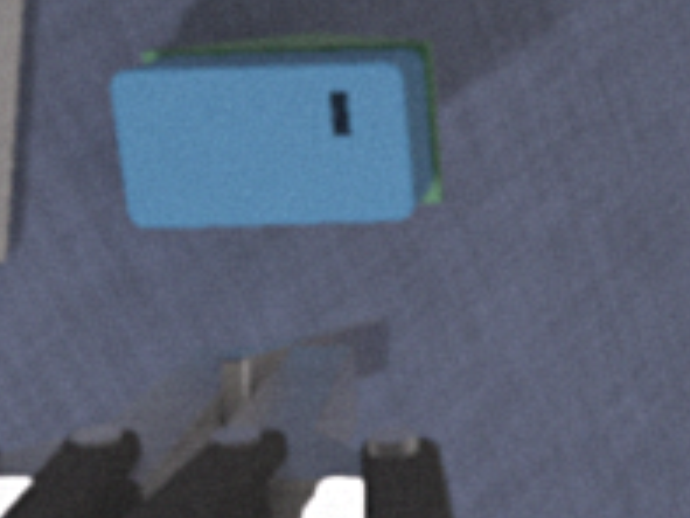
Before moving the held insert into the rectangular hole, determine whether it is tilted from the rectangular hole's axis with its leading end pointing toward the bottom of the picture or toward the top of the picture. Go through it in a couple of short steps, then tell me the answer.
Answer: Leading end at [380, 342]
50 mm back along its center line: [295, 371]
If it were straight, that would be at [305, 458]
The difference has a component of 83.1 px toward the top of the picture
At about 7.38 px/mm, that's 83.1 / 7.38 = 11.3 mm
Its tail end leans asin(11.3 / 50) = 13° that way, so its leading end points toward the bottom of the picture
Final answer: down
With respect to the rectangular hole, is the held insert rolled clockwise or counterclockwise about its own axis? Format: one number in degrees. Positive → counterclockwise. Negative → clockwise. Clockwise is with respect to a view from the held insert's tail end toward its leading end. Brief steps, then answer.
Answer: Across its leading end, its midline runs from [380, 321] to [380, 363]
Matched to the rectangular hole, that would run from [379, 321] to [381, 363]
So it's rolled about 2° clockwise
Final answer: -2
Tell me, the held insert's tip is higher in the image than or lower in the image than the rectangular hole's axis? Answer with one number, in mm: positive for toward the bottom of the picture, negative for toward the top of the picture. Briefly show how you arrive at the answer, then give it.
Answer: Leading end at [380, 342], rectangular hole at [340, 113]
Gap along the axis ≈ 43.6 mm
Pushed straight in, it lands at [424, 274]
Its miss has a component of 161.0 px toward the bottom of the picture
Scale that way ≈ 5.27 px/mm
Offset = 161.0 / 5.27 = 30.6 mm
Final answer: +30.6
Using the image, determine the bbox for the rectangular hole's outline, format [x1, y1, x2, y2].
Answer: [328, 91, 351, 136]
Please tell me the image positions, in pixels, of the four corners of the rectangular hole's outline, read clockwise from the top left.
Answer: [328, 91], [347, 91], [351, 135], [332, 136]
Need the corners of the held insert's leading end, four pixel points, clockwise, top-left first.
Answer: [373, 321], [386, 321], [386, 363], [374, 363]
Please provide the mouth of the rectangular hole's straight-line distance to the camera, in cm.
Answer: 27.9 cm
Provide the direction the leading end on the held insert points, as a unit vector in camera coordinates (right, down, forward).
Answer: [0.02, -0.06, 1.00]
